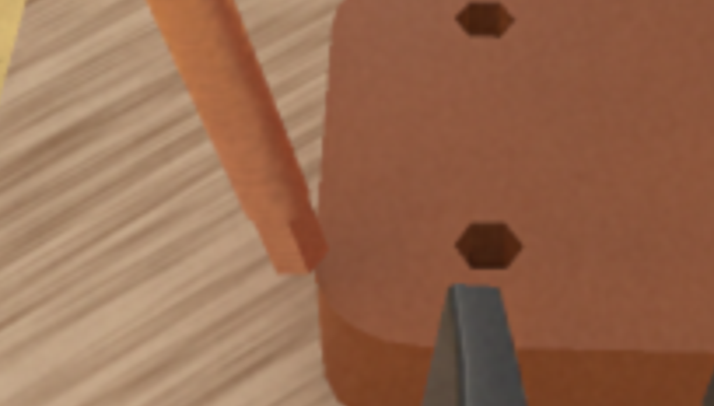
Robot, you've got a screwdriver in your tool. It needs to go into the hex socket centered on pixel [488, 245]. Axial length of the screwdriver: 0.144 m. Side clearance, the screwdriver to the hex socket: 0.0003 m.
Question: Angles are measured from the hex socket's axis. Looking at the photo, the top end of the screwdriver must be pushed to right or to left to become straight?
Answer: right
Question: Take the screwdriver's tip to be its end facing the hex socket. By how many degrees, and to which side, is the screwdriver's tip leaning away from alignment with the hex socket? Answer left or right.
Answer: 9 degrees, right
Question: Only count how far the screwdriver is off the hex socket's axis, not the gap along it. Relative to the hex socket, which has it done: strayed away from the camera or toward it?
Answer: toward
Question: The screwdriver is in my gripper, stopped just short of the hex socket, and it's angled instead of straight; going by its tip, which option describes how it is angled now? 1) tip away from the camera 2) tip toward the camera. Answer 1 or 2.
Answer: 1
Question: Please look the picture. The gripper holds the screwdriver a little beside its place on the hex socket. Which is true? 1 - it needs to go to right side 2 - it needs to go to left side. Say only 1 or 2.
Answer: 1
